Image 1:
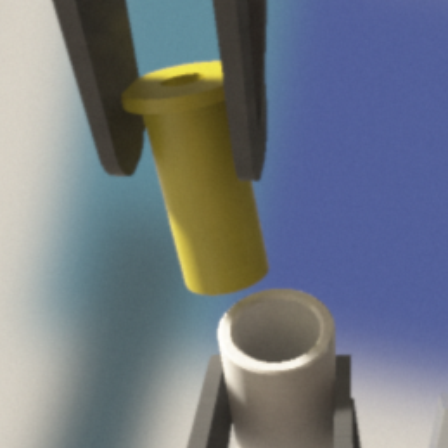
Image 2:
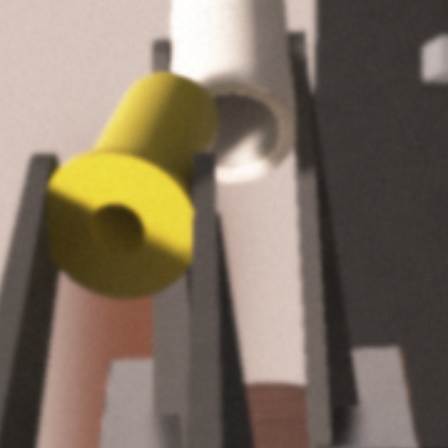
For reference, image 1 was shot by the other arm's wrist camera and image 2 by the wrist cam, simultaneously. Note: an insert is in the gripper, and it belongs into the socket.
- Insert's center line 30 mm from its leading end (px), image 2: (119, 222)
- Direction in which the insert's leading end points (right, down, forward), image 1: [0.13, 0.87, 0.47]
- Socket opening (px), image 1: (277, 327)
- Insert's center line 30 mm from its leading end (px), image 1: (185, 89)
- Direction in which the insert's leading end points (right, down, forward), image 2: [0.16, -0.34, 0.93]
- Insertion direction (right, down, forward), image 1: [0.00, 0.72, 0.69]
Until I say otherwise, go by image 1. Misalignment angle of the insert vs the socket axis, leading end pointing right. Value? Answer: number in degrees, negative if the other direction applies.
5
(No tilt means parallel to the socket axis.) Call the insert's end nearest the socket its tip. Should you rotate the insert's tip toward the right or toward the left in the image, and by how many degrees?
Toward the left, 5°
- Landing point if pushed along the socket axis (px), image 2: (171, 97)
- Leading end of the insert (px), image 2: (170, 117)
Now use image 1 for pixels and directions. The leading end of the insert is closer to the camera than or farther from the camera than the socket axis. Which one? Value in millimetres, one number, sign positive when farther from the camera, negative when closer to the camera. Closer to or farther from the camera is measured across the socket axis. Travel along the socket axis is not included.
8.4
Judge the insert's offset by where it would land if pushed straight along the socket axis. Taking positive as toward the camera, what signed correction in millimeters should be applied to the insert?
+8.4 mm
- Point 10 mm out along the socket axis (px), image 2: (233, 181)
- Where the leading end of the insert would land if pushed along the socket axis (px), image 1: (230, 294)
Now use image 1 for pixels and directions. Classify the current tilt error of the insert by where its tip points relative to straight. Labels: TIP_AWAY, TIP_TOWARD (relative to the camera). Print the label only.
TIP_TOWARD
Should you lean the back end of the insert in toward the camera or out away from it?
toward
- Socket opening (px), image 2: (232, 134)
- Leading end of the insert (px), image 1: (227, 274)
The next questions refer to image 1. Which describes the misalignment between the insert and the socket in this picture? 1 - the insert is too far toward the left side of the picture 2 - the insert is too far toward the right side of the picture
1
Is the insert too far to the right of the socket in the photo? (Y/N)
N
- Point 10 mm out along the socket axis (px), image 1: (272, 281)
